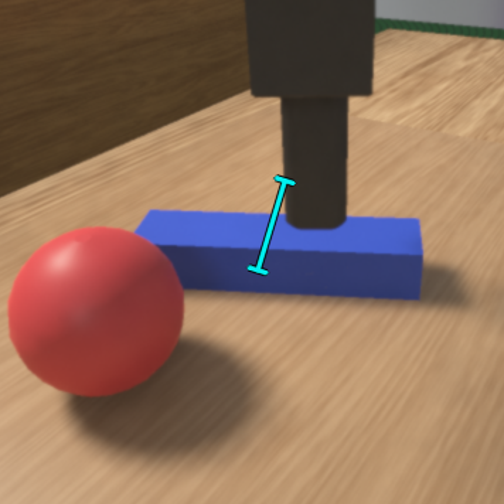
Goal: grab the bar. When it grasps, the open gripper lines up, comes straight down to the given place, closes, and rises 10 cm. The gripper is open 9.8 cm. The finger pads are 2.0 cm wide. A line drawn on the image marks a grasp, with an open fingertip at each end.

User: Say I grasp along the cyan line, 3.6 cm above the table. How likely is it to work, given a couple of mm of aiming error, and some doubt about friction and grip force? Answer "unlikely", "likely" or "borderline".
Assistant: unlikely
